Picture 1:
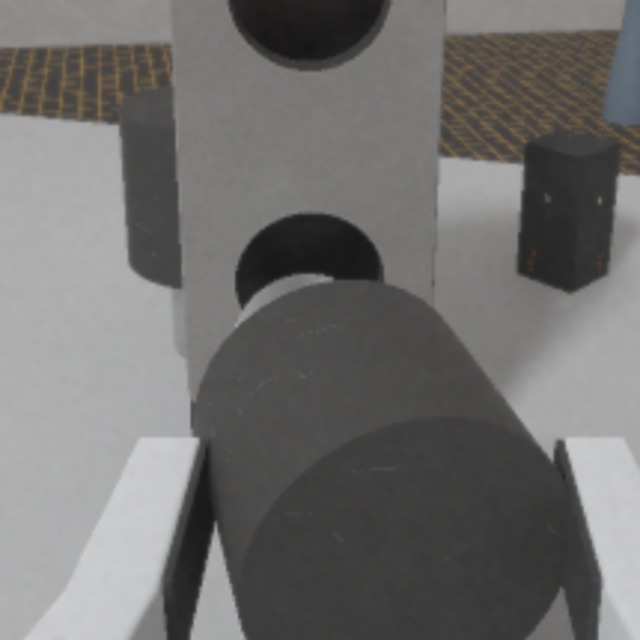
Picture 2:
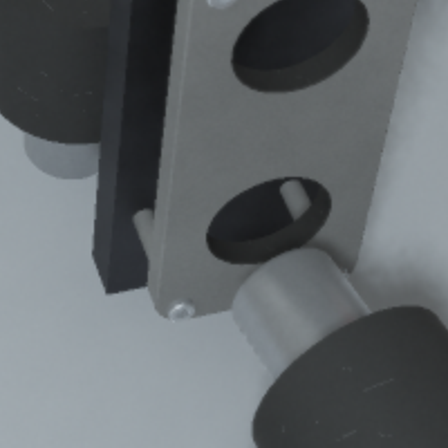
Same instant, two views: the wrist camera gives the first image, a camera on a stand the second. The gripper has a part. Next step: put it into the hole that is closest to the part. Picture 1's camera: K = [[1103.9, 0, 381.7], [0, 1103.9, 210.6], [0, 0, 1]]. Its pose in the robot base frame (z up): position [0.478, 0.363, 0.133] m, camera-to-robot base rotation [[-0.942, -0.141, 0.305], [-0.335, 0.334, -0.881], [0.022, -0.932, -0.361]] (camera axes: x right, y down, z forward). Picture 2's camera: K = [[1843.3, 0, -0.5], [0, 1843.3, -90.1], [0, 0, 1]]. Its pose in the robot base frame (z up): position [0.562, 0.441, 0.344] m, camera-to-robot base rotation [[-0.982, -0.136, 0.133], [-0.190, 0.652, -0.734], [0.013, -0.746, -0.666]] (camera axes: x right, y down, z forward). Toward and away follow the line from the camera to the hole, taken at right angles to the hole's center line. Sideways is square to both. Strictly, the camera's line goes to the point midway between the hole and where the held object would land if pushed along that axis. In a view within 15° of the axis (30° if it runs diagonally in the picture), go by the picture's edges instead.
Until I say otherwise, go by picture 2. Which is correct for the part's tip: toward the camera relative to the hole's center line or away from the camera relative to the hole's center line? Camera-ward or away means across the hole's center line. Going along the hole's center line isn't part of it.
Away
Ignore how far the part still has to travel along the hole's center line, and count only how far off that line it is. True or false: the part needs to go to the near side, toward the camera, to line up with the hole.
True
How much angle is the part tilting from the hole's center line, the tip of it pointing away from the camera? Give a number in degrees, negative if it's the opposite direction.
-4
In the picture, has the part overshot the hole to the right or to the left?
It has overshot to the left.
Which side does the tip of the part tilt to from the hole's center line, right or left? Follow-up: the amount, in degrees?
Left, 10 deg
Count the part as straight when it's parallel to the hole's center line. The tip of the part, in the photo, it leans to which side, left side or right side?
left
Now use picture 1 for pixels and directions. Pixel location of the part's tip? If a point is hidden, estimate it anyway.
(299, 333)
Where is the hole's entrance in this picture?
(310, 282)
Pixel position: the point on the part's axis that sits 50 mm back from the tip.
(383, 509)
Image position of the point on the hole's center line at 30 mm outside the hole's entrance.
(318, 364)
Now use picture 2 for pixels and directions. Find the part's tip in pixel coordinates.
(279, 286)
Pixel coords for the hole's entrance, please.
(269, 221)
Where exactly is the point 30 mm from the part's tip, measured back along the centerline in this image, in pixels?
(363, 405)
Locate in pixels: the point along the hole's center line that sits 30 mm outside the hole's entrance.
(325, 342)
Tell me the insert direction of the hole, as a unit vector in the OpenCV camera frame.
[-0.25, -0.65, 0.72]
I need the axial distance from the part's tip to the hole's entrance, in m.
0.0132 m
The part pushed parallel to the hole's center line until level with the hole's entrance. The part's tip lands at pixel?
(256, 234)
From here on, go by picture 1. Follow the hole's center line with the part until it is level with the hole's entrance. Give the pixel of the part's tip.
(296, 299)
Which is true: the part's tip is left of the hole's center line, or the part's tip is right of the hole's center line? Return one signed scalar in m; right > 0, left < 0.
-0.0027
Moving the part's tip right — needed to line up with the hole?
Yes
